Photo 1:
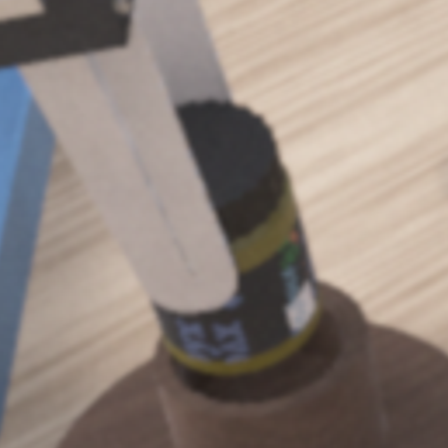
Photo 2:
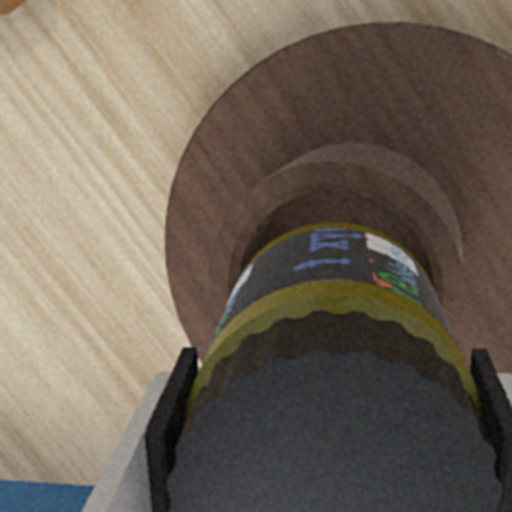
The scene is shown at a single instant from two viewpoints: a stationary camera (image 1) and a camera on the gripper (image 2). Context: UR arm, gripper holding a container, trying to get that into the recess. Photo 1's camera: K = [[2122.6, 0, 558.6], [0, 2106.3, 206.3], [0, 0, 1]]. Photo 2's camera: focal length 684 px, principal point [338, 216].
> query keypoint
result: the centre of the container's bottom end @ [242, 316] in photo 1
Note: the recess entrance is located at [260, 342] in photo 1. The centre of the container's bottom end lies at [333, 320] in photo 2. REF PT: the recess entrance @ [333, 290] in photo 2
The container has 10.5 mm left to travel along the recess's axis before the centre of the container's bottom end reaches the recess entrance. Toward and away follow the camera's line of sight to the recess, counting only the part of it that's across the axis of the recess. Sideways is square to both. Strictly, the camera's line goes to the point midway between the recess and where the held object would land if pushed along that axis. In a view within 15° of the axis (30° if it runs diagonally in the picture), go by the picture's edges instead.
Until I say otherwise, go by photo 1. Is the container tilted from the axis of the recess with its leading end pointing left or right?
Right
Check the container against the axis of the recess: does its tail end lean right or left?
Left
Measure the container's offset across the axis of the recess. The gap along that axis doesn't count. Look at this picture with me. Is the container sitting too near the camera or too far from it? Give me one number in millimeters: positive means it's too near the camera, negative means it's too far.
+1.3 mm
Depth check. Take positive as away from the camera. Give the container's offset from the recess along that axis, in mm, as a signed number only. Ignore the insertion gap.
-1.3
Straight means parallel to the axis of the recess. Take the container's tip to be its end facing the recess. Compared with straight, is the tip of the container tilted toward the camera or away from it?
The tip is tilted 8.7° away from the camera.
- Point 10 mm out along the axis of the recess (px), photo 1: [253, 312]
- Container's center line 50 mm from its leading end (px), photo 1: [199, 174]
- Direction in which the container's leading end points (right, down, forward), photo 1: [0.09, 0.69, 0.72]
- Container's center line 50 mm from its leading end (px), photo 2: [334, 473]
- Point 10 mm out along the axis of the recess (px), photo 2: [325, 307]
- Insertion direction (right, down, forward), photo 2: [0.15, -0.21, 0.97]
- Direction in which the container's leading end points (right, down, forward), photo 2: [-0.01, -0.22, 0.97]
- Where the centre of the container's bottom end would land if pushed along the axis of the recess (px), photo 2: [341, 302]
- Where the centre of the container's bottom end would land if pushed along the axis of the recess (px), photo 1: [250, 348]
